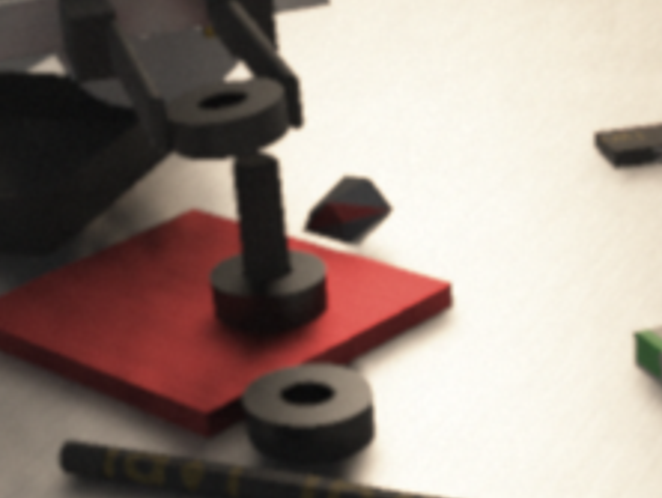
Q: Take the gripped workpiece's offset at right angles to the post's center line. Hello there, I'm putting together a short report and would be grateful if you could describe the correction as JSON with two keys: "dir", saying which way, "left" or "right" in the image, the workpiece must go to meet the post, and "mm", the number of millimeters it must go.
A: {"dir": "right", "mm": 6}
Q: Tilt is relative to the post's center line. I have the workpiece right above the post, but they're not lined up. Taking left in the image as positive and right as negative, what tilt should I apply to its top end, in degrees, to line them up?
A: -5.0°
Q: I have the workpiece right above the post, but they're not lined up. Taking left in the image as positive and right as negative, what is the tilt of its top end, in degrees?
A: 5.0°
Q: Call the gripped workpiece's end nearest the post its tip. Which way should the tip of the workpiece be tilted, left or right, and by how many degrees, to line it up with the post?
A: Left, 5.0 degrees
